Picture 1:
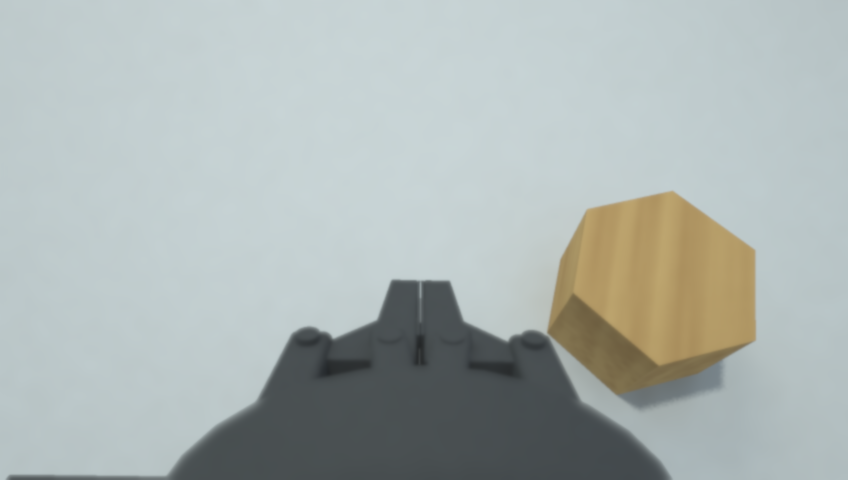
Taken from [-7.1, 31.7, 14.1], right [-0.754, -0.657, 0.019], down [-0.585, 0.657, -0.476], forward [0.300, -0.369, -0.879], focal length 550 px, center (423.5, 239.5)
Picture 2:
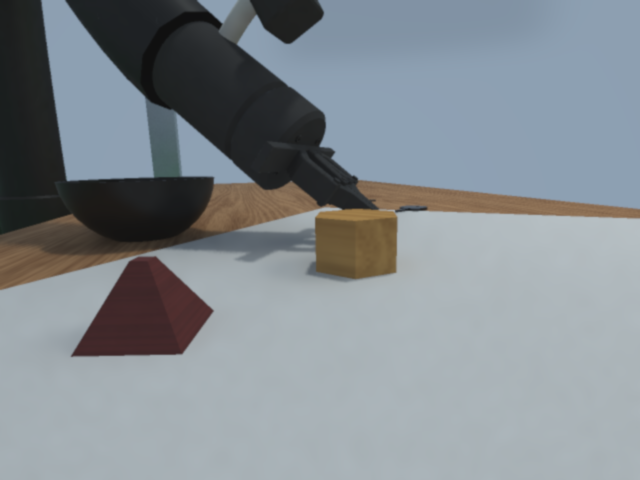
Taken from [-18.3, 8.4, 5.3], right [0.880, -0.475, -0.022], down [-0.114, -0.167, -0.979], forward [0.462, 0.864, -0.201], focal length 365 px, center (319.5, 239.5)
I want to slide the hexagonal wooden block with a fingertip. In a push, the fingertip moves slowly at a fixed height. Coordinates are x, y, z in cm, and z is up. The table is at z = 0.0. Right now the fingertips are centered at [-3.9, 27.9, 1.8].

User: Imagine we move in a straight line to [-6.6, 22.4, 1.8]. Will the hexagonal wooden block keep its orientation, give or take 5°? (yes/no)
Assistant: no

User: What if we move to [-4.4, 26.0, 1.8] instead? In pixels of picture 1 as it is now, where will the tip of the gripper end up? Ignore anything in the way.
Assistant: [484, 262]

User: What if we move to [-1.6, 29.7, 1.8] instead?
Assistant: [298, 295]

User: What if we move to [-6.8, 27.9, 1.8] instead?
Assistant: [516, 383]

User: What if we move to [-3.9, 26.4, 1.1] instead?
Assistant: [459, 271]
